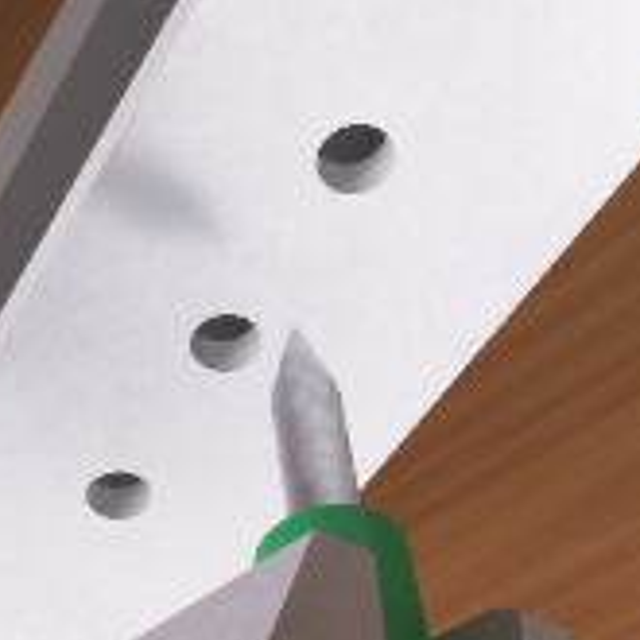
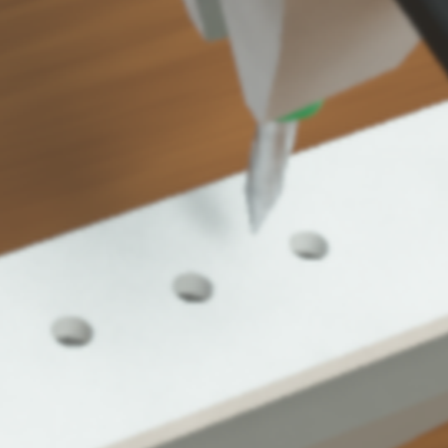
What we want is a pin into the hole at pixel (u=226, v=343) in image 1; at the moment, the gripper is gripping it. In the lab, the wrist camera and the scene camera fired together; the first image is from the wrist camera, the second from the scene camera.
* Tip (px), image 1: (294, 331)
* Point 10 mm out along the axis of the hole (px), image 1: (238, 441)
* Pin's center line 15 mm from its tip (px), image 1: (320, 493)
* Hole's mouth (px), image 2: (193, 287)
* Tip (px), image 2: (253, 232)
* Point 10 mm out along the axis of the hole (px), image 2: (205, 224)
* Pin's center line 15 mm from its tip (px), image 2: (274, 132)
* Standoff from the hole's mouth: 6.3 mm
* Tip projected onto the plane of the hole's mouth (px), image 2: (245, 272)
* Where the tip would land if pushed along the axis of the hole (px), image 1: (284, 272)
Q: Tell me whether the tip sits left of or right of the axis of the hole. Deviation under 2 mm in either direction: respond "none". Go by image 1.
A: Right
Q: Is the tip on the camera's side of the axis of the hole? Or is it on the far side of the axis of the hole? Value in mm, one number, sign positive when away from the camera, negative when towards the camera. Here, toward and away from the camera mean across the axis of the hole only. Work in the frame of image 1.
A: -5.3
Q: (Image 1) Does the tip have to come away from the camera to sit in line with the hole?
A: Yes
